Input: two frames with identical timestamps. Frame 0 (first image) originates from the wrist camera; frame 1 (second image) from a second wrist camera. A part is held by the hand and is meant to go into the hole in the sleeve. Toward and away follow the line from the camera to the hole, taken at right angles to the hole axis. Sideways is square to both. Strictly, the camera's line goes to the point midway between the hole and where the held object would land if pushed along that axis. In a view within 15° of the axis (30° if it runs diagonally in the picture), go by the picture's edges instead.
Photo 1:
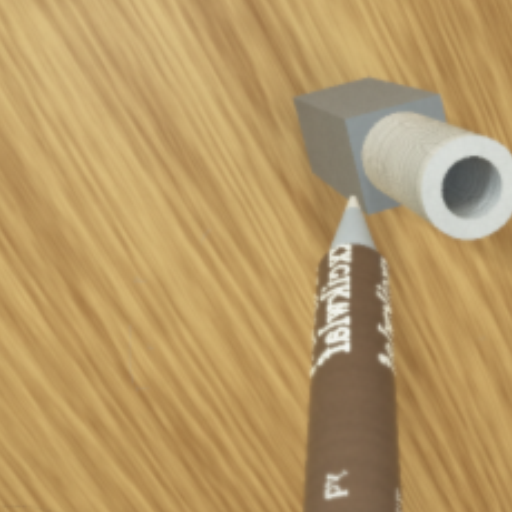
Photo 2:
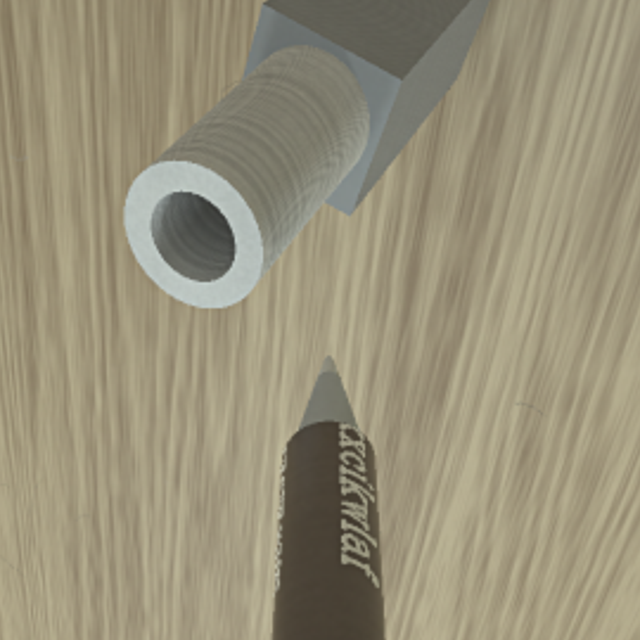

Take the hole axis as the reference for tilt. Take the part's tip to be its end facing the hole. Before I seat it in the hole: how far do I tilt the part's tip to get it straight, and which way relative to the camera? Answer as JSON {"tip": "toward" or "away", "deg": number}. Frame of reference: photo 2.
{"tip": "toward", "deg": 17}
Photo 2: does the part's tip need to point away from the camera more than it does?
no
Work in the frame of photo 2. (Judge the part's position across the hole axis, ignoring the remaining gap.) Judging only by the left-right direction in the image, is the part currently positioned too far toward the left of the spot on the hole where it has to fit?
No
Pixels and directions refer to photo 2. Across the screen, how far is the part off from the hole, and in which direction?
26.3 mm to the right
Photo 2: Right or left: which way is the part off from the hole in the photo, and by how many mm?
Right, 26.3 mm
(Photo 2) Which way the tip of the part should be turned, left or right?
It should be turned to the right.
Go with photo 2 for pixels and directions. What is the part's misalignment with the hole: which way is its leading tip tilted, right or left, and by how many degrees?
Left, 13 degrees
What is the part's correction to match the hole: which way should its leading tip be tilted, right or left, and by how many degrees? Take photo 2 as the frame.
Right, 13 degrees
